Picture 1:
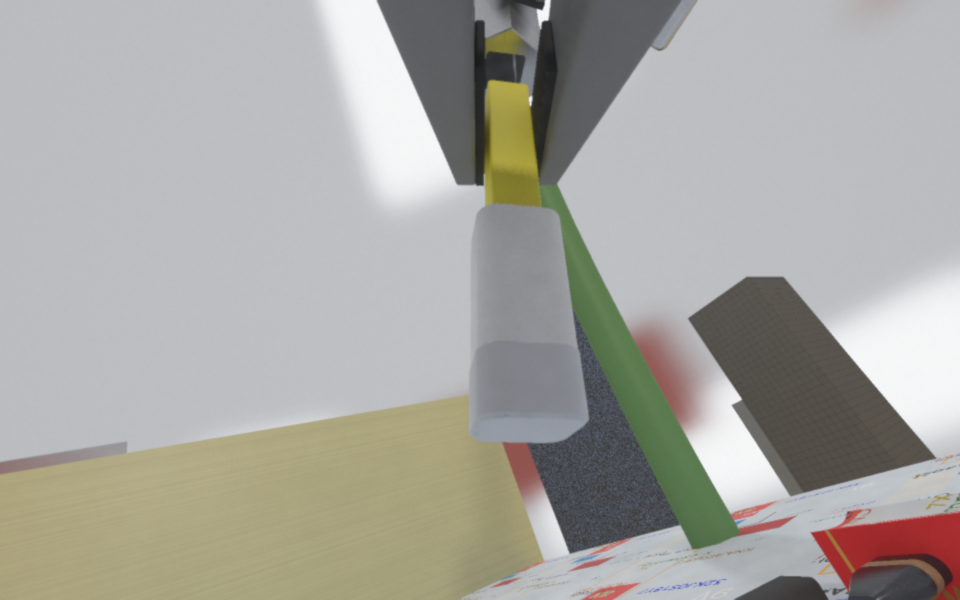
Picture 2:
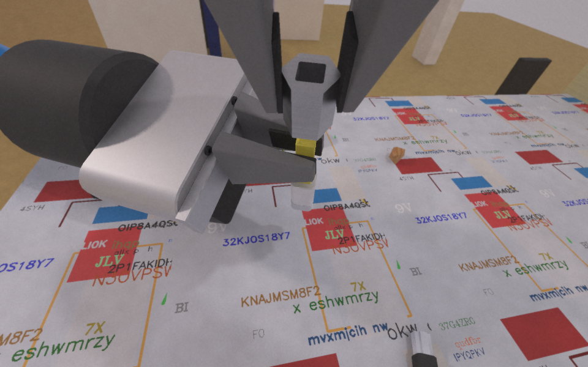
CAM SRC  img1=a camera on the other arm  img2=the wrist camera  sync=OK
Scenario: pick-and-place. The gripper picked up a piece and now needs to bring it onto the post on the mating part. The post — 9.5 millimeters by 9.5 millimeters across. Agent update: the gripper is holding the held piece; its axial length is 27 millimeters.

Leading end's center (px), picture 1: [503, 72]
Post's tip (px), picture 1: [504, 96]
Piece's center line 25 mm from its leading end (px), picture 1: [499, 21]
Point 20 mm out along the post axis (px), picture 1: [501, 50]
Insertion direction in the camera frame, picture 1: [0.01, 0.86, -0.51]
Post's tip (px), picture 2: [306, 136]
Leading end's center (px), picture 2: [307, 122]
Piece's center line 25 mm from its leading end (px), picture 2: [310, 75]
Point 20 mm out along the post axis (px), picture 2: [308, 106]
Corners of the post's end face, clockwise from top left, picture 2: [299, 128], [315, 130], [313, 144], [297, 141]
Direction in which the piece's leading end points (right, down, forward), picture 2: [0.00, 0.45, 0.89]
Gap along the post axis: 10.1 mm
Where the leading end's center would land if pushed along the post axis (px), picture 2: [306, 136]
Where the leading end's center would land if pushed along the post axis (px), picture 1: [504, 96]
